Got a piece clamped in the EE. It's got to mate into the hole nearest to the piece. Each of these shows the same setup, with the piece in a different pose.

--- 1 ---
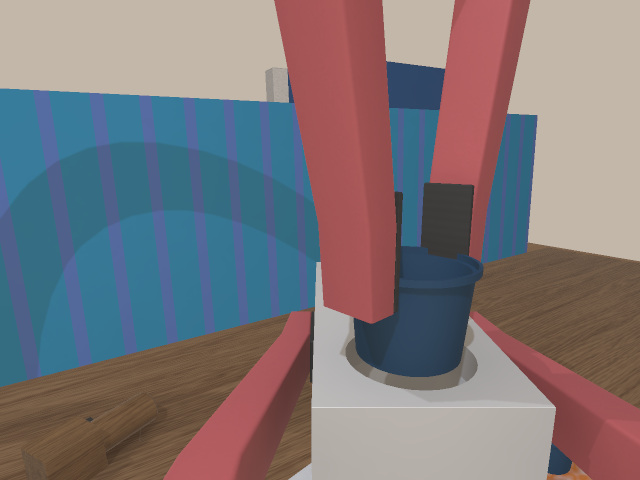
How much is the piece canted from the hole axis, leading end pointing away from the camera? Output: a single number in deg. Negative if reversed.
0
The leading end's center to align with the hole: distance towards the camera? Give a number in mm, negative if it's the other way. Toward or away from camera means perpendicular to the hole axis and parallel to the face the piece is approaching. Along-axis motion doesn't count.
-2.2
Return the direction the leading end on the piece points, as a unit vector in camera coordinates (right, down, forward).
[0.00, 0.98, 0.20]

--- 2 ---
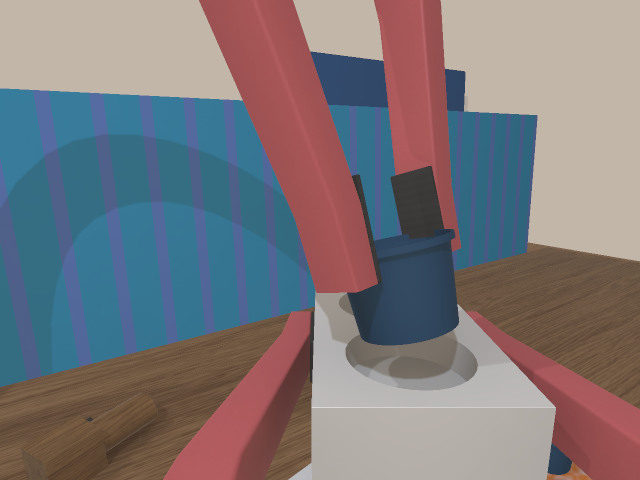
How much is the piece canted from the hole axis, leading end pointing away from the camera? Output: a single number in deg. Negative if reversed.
-6
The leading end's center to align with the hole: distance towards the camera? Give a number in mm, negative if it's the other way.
5.2
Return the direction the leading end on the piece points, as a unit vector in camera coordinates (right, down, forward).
[0.21, 0.98, 0.05]

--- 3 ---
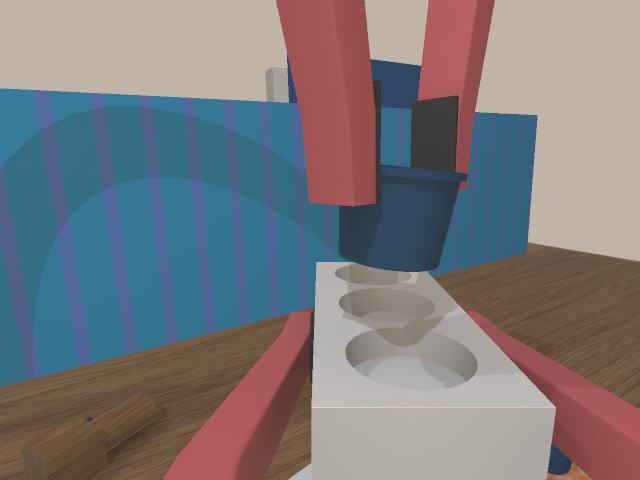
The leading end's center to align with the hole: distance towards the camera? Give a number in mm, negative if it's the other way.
6.5
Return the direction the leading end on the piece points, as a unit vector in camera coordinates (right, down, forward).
[-0.09, 0.97, 0.21]

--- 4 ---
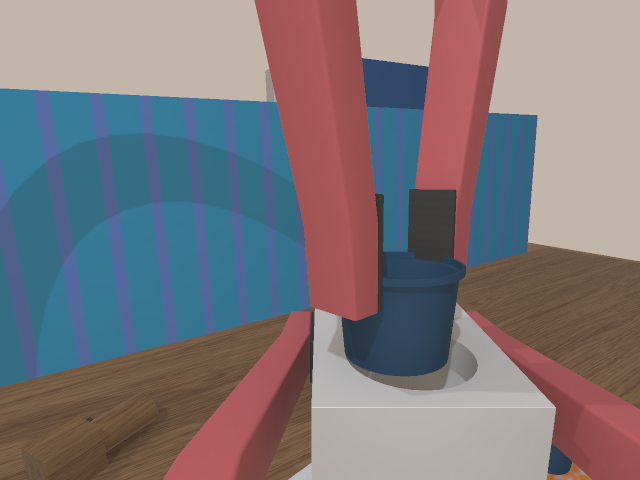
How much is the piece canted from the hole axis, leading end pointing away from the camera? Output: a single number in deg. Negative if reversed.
-3
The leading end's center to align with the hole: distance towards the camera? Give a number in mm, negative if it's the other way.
-1.2
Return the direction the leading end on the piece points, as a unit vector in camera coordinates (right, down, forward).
[0.01, 0.99, 0.15]

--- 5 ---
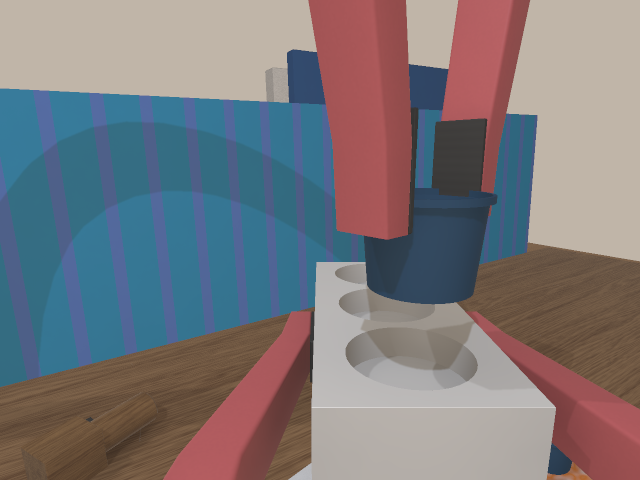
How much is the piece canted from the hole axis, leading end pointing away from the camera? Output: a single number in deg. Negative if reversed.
0
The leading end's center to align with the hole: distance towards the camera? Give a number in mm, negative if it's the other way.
1.7
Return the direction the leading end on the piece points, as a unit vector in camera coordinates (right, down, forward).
[0.00, 0.98, 0.20]

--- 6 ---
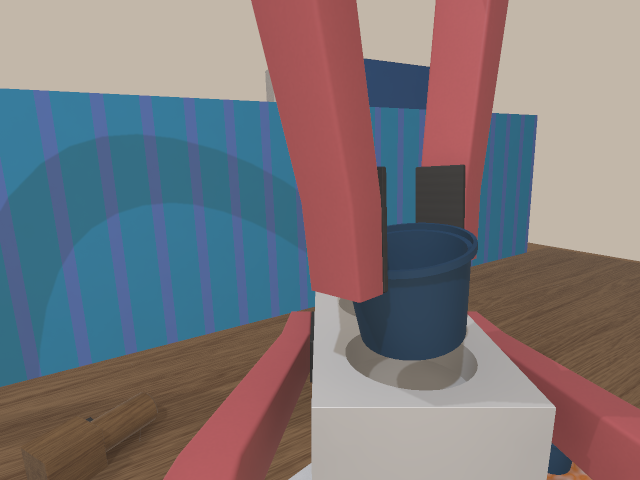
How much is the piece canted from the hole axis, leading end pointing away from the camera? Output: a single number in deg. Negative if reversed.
8
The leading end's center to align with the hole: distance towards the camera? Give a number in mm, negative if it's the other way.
-0.3
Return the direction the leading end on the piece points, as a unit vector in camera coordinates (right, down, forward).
[0.15, 0.94, 0.31]

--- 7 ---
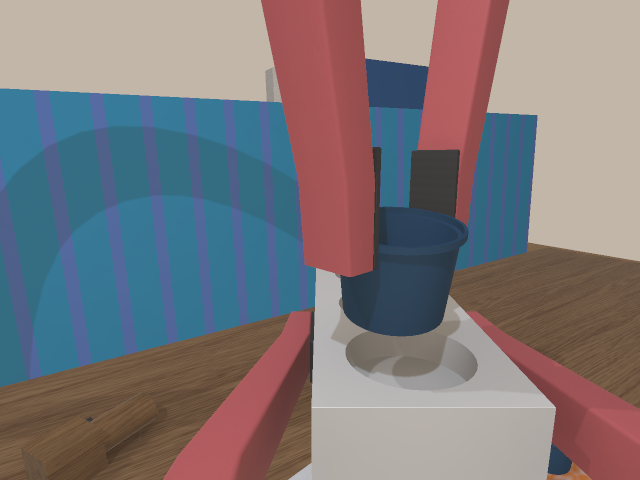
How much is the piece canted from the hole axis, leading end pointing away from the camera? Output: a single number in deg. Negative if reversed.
8
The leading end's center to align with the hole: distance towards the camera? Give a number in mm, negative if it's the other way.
3.8
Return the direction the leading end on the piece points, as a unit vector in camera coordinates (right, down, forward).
[0.00, 0.94, 0.34]

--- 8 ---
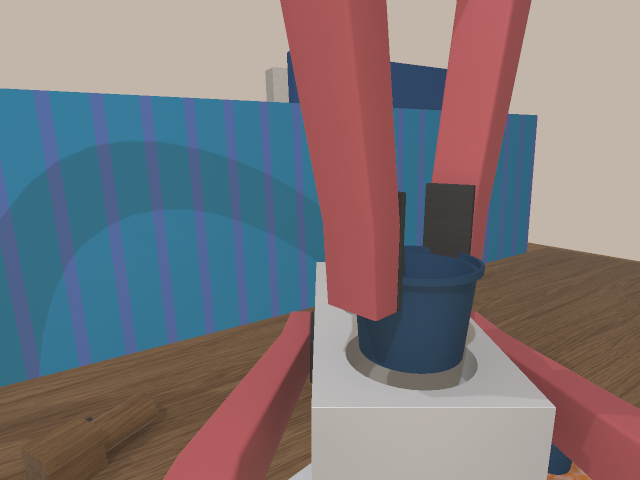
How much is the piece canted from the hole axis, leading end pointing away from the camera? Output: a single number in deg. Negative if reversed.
0
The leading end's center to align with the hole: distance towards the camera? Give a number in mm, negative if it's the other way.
0.0
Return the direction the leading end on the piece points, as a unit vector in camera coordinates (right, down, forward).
[0.00, 0.98, 0.20]
